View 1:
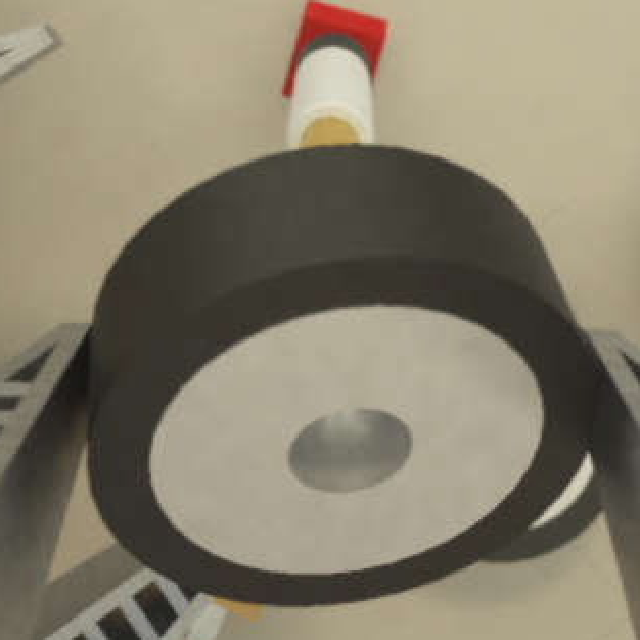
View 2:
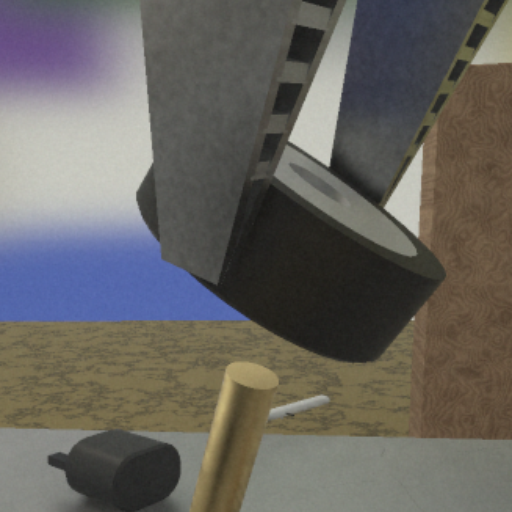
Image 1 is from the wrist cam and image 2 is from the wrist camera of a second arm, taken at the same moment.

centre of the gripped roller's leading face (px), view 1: (325, 324)
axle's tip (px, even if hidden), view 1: (324, 280)
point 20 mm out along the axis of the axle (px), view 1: (320, 371)
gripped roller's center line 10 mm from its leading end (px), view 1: (341, 402)
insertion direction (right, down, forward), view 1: [0.00, -0.29, 0.96]
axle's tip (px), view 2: (252, 375)
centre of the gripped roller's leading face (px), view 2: (261, 270)
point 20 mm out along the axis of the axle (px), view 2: (284, 261)
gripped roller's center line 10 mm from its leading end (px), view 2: (298, 216)
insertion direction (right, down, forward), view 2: [-0.20, 0.85, 0.48]
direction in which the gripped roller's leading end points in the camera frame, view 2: [-0.51, 0.73, 0.45]
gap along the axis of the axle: 17.1 mm
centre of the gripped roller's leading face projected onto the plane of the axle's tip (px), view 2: (236, 365)
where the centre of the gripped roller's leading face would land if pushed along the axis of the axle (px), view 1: (328, 252)

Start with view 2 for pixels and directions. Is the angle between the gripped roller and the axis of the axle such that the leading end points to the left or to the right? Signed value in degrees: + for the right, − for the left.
-19

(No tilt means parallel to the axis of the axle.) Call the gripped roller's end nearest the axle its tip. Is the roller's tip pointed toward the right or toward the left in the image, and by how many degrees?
Toward the left, 19°

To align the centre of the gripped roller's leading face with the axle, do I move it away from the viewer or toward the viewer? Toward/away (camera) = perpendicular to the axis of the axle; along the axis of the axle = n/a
toward

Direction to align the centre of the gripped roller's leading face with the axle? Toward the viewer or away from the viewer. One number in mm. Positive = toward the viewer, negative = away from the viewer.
1.9

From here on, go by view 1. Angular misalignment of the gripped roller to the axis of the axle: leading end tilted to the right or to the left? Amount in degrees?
10 degrees left

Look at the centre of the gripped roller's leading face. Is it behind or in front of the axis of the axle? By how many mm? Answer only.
3.6 mm in front

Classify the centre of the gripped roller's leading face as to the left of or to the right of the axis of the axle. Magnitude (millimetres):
0.4 mm right
